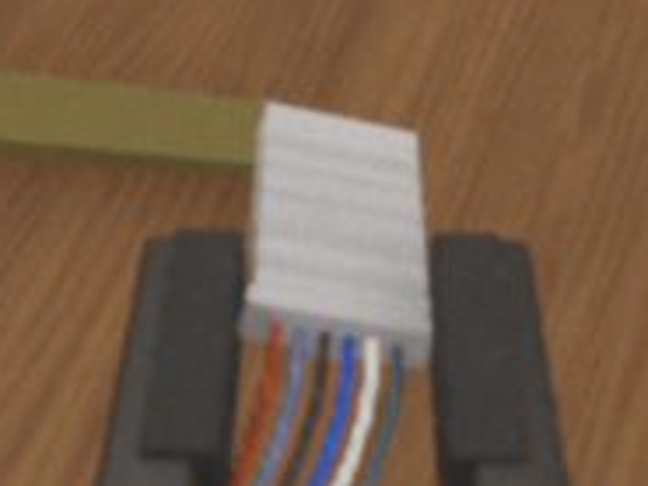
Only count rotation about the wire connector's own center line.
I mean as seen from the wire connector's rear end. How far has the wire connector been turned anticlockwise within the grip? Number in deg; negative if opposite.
-15

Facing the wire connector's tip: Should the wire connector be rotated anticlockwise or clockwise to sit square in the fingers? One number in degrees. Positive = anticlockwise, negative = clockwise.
-15

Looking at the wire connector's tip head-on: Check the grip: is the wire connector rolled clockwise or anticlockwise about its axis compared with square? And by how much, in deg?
Anticlockwise, 15 degrees

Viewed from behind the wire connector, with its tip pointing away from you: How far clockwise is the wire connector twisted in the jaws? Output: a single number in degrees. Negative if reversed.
+15
